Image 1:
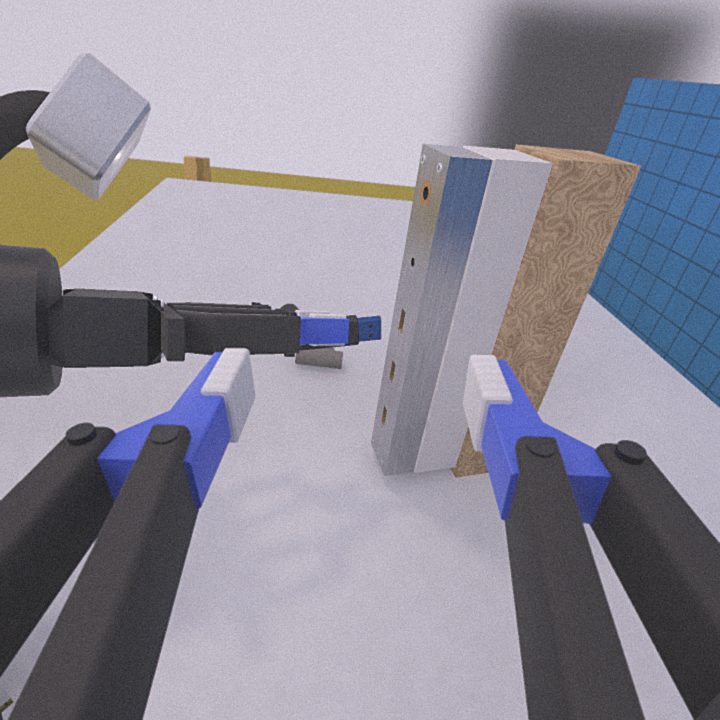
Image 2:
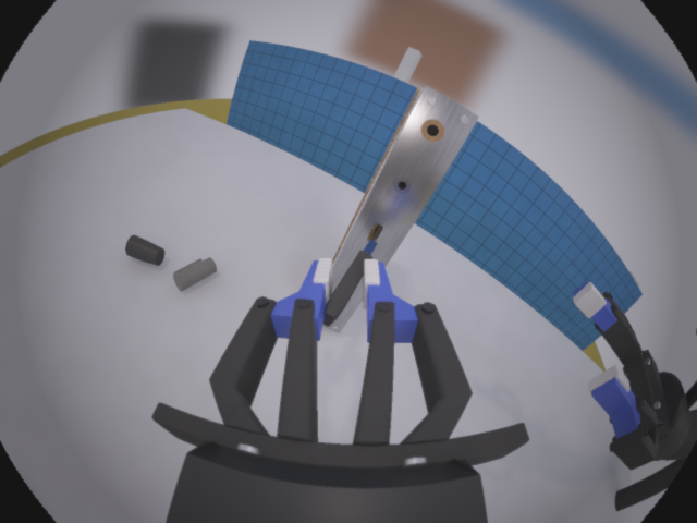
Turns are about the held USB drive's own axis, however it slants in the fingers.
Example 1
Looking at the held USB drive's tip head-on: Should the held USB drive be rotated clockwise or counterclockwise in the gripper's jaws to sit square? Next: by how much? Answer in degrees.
clockwise, 22 degrees
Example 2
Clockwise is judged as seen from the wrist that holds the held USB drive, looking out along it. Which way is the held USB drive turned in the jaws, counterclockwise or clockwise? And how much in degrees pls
clockwise, 22 degrees
